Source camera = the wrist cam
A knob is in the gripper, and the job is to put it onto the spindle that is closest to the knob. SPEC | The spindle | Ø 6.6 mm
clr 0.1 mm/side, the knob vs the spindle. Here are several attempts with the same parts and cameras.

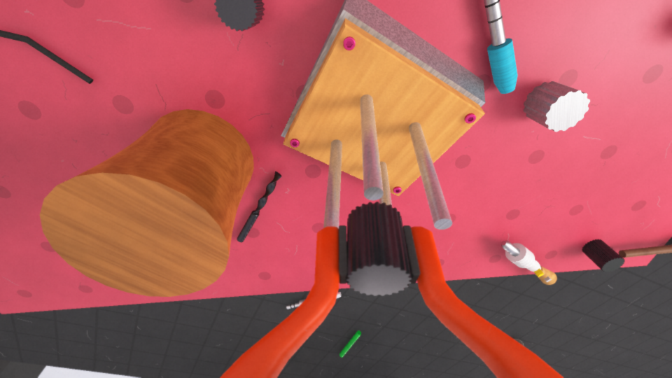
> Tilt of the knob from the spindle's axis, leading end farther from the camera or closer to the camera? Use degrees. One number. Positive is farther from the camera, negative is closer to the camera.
0
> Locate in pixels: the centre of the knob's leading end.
[374, 219]
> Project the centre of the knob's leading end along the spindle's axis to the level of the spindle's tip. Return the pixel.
[372, 199]
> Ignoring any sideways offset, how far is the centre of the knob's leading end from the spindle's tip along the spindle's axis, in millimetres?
9.2 mm

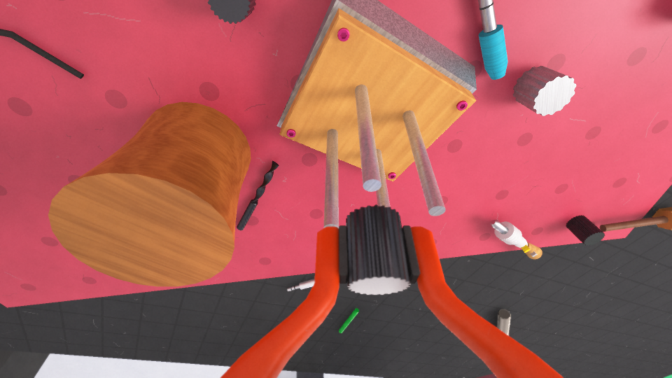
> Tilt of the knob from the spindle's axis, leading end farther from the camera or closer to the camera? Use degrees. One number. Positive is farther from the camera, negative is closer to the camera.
-7
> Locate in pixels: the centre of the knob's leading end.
[372, 219]
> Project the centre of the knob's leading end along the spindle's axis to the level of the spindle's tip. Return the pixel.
[369, 184]
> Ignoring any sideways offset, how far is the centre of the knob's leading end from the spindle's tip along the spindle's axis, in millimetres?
15.4 mm

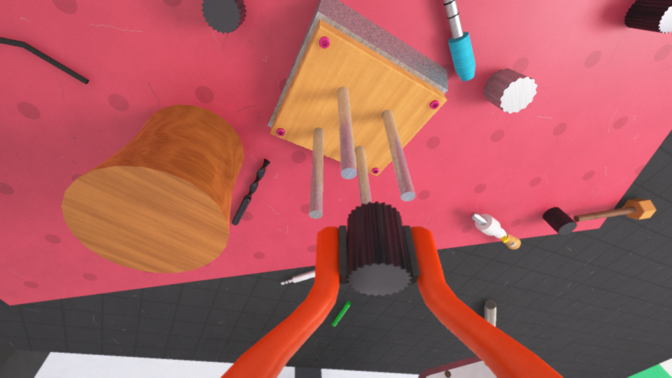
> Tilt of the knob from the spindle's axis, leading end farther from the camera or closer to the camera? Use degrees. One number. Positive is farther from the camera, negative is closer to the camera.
5
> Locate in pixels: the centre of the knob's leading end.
[373, 220]
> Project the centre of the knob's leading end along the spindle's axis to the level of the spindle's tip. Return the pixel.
[365, 160]
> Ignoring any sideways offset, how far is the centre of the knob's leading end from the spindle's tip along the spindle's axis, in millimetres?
29.3 mm

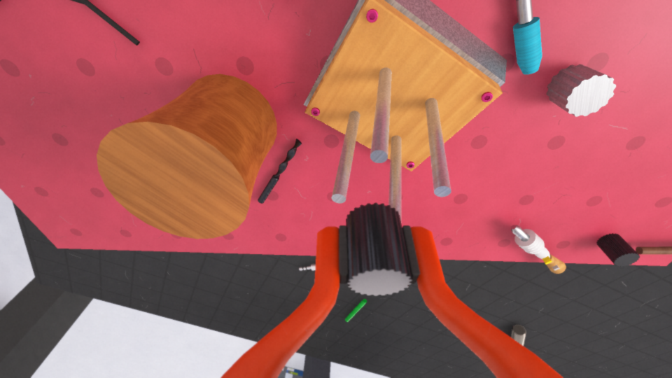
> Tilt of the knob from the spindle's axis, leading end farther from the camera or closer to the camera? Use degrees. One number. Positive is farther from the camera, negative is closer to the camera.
0
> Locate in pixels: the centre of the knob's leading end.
[372, 219]
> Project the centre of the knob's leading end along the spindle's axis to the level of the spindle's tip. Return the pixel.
[377, 163]
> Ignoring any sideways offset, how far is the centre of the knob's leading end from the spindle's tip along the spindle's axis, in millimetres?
26.9 mm

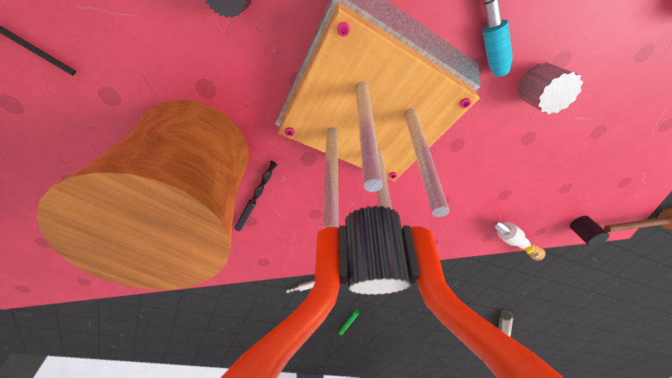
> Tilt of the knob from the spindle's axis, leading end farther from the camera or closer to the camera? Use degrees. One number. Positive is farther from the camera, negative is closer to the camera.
-9
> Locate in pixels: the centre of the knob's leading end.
[371, 218]
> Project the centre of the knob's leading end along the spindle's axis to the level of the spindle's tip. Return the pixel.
[368, 189]
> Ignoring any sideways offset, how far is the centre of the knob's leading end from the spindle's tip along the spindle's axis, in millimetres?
12.6 mm

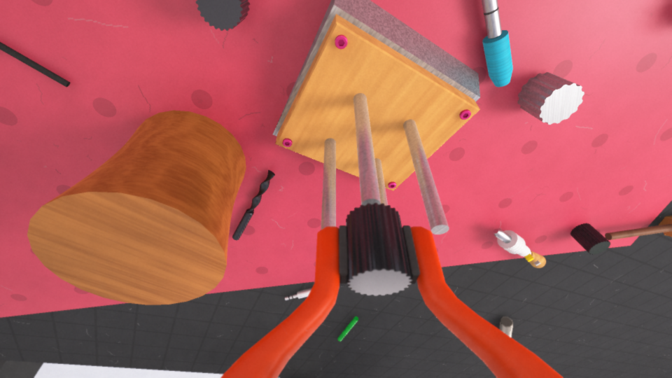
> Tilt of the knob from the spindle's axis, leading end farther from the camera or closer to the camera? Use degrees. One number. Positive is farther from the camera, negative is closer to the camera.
0
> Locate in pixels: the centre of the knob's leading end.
[372, 219]
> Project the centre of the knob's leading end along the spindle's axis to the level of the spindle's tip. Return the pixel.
[371, 204]
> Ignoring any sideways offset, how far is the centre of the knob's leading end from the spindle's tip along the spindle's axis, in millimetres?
6.1 mm

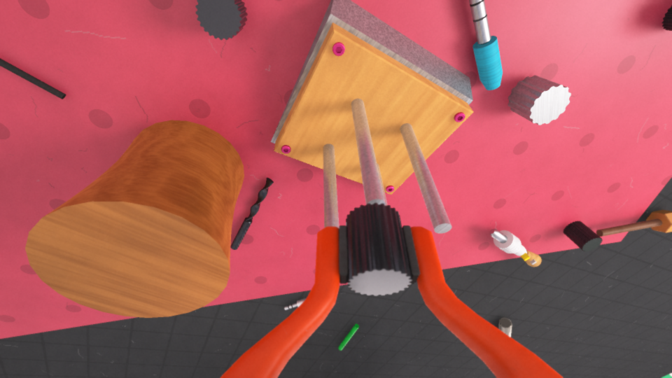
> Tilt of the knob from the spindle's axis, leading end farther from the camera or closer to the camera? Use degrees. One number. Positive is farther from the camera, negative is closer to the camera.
-1
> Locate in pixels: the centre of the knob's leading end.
[372, 219]
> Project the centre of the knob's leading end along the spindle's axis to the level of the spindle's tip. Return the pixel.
[370, 203]
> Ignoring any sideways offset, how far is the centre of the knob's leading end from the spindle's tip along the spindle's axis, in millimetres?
6.7 mm

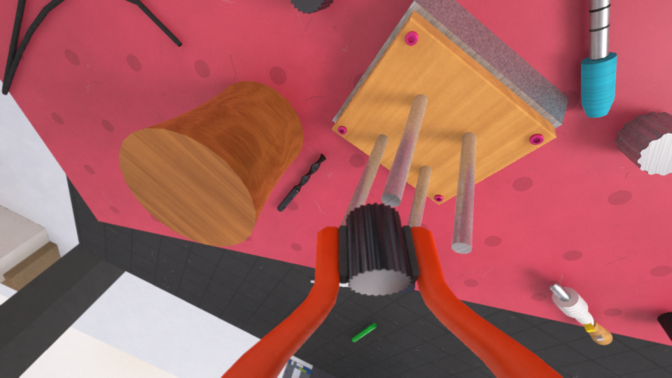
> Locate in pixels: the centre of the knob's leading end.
[372, 219]
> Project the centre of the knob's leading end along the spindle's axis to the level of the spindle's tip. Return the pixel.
[378, 201]
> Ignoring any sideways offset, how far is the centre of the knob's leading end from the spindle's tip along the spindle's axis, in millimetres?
8.3 mm
